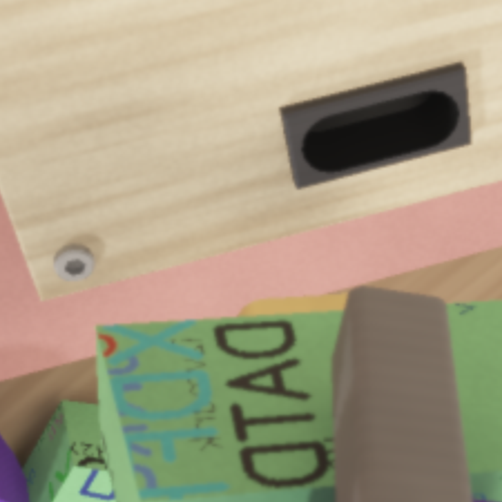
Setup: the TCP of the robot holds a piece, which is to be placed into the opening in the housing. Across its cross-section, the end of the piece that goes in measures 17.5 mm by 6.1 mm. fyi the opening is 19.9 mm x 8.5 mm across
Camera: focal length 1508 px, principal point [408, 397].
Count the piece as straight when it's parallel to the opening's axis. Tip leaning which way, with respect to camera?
Away from the camera.

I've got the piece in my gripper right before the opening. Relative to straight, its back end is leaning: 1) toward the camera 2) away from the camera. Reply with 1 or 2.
1

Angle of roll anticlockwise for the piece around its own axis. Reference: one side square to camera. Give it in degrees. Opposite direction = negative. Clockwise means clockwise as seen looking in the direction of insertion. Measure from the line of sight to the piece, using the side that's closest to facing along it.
-16

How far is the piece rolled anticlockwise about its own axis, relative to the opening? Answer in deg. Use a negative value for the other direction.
-12

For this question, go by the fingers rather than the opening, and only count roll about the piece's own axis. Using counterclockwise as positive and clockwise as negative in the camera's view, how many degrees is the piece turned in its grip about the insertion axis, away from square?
+7°

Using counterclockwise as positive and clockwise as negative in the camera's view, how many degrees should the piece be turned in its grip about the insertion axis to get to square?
-7°

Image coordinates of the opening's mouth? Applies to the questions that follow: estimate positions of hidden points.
[381, 132]

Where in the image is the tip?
[313, 317]

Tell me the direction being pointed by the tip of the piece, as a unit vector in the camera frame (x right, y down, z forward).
[-0.23, -0.64, 0.74]

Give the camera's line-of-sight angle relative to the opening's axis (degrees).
38

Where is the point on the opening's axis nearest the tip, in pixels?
[452, 281]

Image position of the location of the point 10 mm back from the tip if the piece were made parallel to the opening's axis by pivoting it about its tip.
[336, 380]

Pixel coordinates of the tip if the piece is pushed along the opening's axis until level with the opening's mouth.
[256, 161]
